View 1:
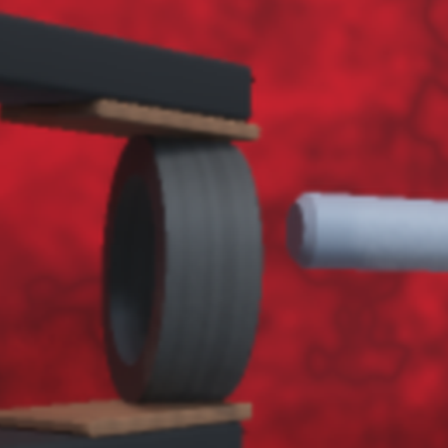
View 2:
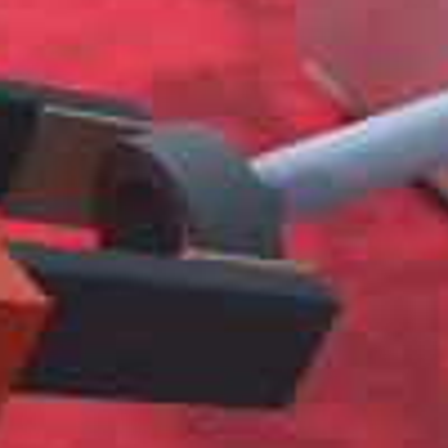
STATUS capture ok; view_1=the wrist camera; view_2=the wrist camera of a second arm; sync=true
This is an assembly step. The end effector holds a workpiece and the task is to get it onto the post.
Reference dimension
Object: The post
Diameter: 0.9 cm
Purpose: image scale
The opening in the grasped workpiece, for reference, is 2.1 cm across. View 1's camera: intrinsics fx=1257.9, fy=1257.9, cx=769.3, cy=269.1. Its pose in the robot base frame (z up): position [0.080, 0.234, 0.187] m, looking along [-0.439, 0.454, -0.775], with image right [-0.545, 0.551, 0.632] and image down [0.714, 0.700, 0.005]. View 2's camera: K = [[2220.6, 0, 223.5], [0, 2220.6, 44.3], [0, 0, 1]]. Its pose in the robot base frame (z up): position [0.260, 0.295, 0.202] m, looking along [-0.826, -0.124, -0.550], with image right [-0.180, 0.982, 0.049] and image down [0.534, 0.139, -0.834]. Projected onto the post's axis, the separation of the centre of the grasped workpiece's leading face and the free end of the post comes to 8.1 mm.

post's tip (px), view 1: (294, 230)
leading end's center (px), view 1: (222, 271)
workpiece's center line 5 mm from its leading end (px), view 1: (174, 270)
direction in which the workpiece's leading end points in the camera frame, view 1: [0.77, 0.03, 0.63]
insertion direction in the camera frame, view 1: [0.77, 0.02, 0.63]
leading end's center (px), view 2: (222, 237)
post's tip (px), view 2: (255, 196)
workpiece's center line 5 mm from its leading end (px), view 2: (187, 249)
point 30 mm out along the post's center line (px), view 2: (42, 272)
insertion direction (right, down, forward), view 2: [0.84, -0.26, 0.47]
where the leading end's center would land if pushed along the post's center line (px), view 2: (278, 217)
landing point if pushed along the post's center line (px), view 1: (294, 272)

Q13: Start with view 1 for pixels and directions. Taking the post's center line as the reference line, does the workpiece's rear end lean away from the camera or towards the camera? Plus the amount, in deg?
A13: 0°

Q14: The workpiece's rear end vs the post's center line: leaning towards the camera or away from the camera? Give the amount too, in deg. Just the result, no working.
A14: 0°

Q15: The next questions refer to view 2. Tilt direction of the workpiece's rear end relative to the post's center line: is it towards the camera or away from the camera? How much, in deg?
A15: 0°
